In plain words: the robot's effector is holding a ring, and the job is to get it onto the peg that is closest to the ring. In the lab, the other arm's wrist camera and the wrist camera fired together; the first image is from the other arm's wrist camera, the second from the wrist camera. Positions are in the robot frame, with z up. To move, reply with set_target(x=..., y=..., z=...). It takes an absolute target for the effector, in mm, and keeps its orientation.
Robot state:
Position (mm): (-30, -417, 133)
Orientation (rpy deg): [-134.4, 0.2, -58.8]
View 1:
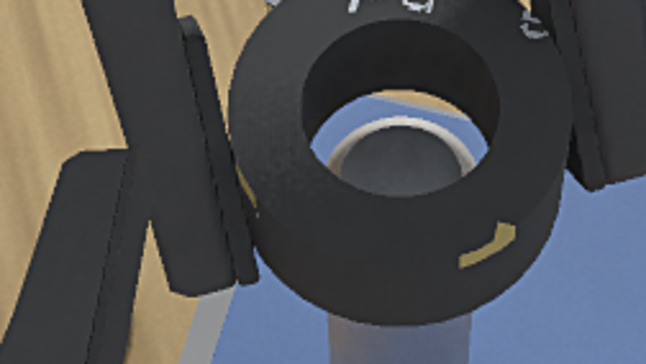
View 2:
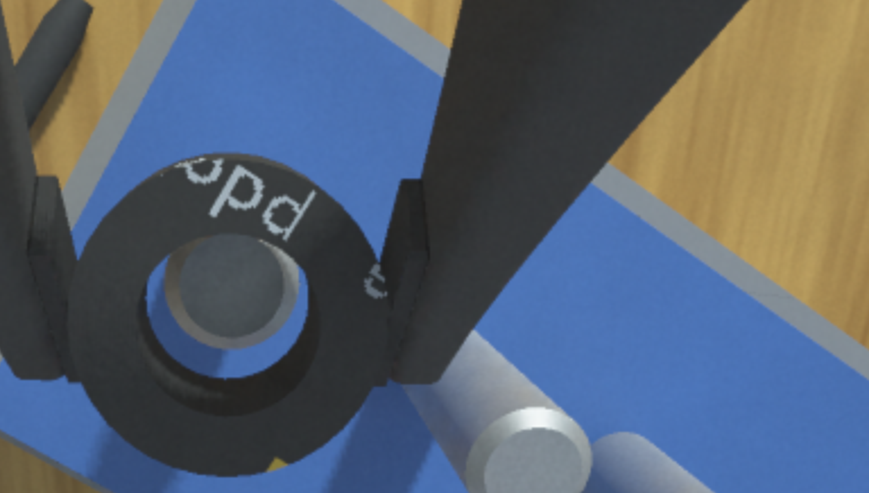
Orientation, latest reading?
[-134.4, 0.2, -58.8]
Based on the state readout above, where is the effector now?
(-30, -417, 133)
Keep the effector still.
set_target(x=-30, y=-417, z=133)
